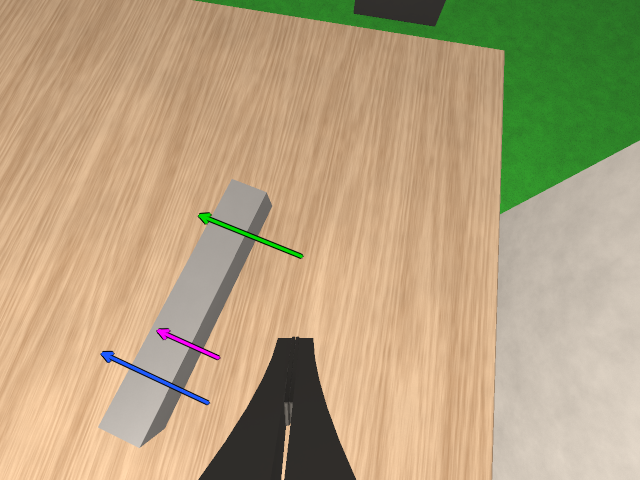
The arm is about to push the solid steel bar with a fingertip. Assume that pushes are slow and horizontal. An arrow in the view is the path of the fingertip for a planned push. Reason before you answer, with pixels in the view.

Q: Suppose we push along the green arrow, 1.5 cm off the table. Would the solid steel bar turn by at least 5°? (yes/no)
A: Center of mass: (199, 297)
Path: (301, 256) to (200, 215)
Looking along the push, its line passes 6.2 cm right of the center of mass.
Pushing on the right turns it counterclockwise.
Answer: yes
